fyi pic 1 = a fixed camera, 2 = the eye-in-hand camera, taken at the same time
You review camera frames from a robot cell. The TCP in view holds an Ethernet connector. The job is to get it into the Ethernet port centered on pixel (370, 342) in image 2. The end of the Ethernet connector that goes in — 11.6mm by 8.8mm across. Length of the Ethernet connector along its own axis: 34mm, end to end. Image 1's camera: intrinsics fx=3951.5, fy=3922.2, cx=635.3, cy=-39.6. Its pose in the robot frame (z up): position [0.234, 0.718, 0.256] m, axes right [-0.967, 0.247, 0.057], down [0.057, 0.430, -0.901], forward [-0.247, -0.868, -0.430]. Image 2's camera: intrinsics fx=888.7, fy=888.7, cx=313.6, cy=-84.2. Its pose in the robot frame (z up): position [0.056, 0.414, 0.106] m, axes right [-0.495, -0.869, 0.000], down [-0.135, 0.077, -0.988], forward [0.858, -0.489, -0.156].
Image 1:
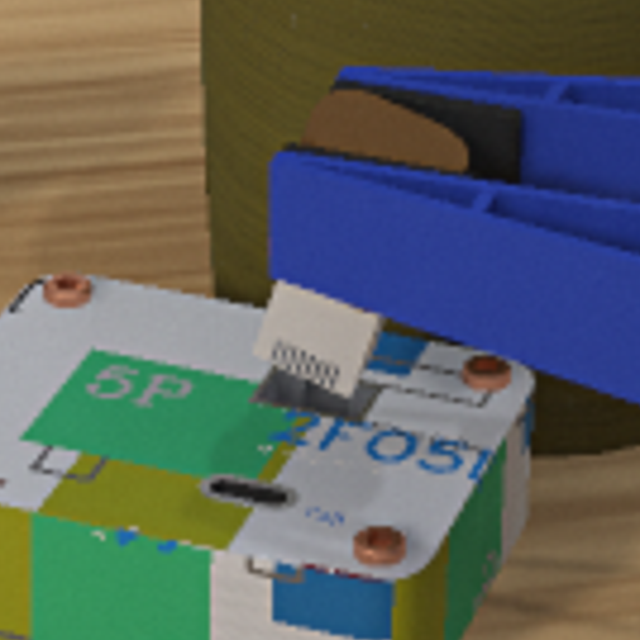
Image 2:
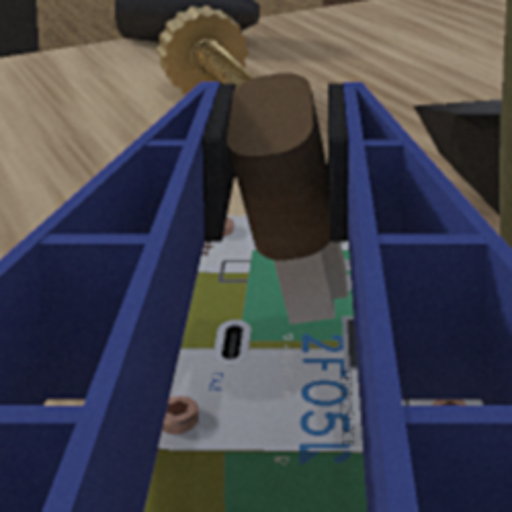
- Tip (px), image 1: (311, 359)
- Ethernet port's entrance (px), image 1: (316, 394)
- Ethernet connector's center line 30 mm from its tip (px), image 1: (379, 167)
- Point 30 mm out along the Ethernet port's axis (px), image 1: (322, 161)
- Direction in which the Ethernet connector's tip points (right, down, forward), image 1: [-0.29, 0.74, 0.61]
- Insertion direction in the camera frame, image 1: [-0.06, 0.90, 0.43]
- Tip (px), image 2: (311, 289)
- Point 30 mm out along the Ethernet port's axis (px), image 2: (372, 159)
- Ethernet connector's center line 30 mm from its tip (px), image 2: (275, 134)
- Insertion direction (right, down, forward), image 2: [0.00, 0.99, 0.16]
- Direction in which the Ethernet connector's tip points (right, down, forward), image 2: [0.17, 0.89, 0.43]
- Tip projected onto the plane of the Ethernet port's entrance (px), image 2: (312, 352)
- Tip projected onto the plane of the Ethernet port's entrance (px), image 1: (309, 438)

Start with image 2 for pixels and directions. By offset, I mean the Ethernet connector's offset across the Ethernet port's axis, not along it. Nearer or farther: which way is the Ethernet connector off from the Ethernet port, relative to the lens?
Nearer

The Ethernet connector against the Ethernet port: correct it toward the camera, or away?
away

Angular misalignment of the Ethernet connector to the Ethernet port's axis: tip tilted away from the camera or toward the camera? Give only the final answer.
Away

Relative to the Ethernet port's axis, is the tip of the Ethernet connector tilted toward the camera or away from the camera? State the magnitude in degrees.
Away, 17.3 degrees

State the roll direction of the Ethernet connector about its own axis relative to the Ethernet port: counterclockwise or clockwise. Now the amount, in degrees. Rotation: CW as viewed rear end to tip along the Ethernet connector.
Counterclockwise, 0.3 degrees
